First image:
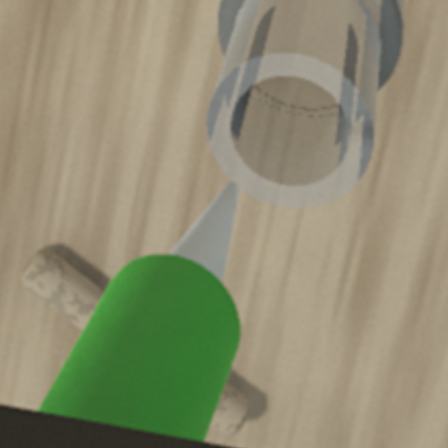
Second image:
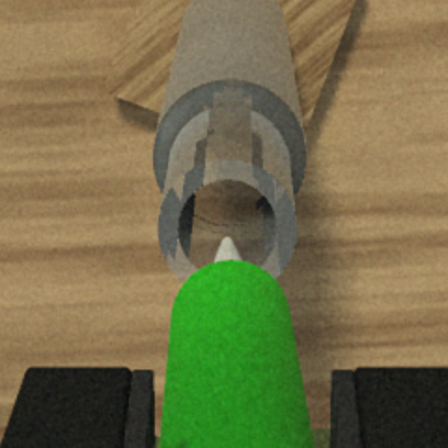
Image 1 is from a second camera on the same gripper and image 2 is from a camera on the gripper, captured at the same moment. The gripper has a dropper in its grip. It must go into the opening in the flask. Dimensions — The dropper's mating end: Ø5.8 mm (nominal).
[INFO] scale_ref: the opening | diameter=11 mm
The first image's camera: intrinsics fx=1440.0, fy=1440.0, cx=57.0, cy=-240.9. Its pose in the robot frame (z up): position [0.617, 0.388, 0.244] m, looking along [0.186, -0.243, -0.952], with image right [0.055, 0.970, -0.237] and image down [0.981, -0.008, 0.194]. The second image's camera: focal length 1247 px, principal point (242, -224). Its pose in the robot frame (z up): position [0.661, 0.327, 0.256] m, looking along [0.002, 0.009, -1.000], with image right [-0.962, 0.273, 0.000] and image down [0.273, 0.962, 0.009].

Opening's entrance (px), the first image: (289, 131)
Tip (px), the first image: (232, 188)
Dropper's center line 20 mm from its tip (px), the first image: (176, 308)
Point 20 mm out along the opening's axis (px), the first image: (268, 242)
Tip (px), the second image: (227, 243)
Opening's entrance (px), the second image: (227, 228)
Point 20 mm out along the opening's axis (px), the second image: (224, 307)
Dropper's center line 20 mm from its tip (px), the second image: (230, 314)
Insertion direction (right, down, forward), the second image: [0.00, -0.01, 1.00]
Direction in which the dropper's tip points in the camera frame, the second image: [-0.03, 0.08, 1.00]
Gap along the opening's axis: 13.8 mm
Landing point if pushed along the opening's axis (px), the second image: (228, 195)
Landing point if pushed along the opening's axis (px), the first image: (250, 117)
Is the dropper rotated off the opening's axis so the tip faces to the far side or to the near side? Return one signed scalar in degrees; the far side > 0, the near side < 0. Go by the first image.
1.7
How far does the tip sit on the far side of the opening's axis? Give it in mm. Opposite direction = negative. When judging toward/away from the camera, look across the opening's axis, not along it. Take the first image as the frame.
-0.3
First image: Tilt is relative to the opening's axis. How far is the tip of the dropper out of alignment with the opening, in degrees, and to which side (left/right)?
4.8 degrees, right
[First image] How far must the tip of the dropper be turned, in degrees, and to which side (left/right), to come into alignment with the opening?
4.8 degrees, left
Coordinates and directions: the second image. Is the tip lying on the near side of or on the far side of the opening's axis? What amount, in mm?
3.7 mm to the near side
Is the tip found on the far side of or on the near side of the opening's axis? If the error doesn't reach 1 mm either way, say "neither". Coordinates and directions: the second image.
Near side
